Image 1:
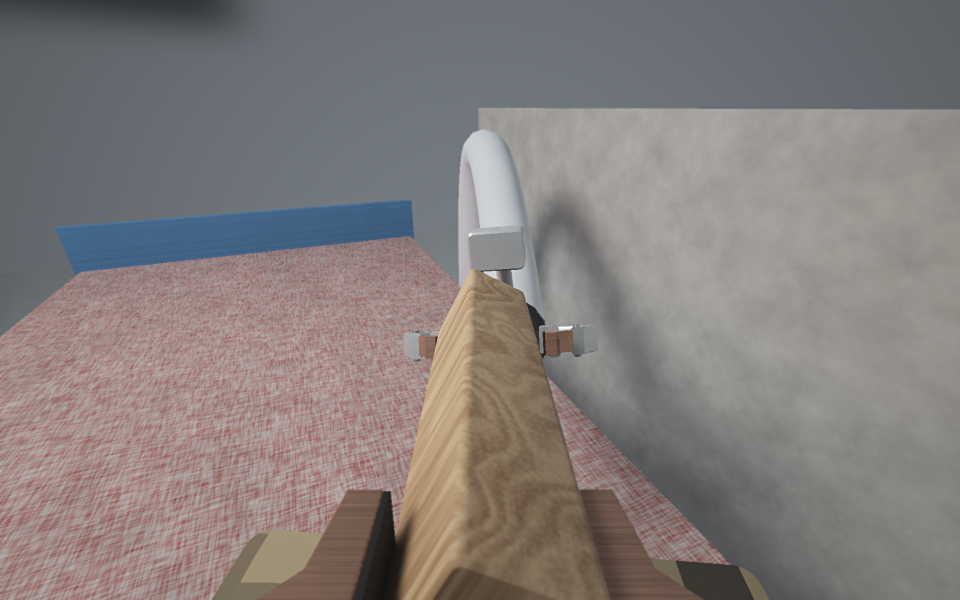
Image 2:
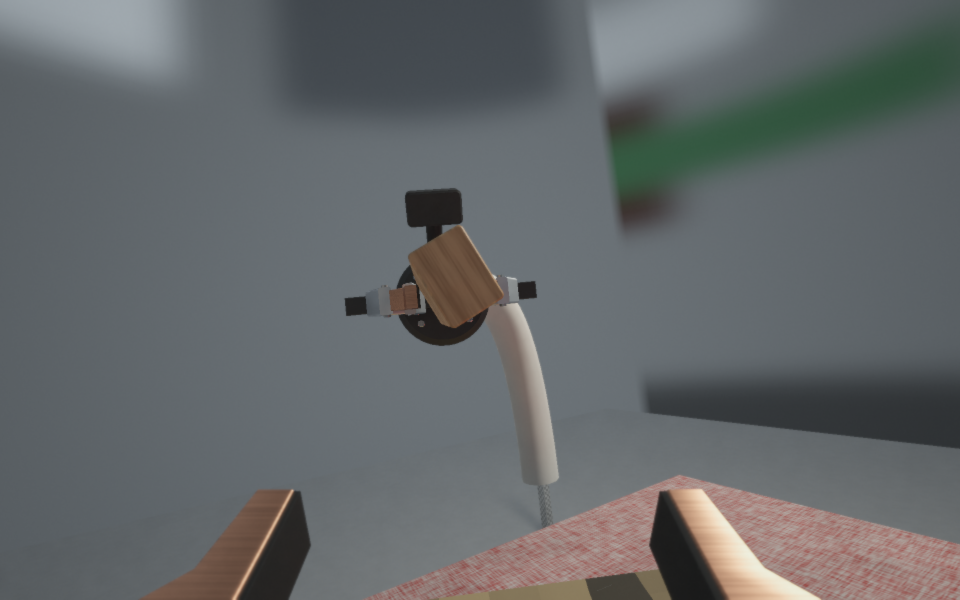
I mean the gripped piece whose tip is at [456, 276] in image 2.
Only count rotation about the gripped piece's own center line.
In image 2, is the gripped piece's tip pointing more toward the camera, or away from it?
Toward
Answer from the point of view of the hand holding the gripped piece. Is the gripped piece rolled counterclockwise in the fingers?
No
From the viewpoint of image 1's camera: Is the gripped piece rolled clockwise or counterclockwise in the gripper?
Clockwise
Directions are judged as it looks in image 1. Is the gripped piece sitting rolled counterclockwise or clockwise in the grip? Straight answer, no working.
Clockwise
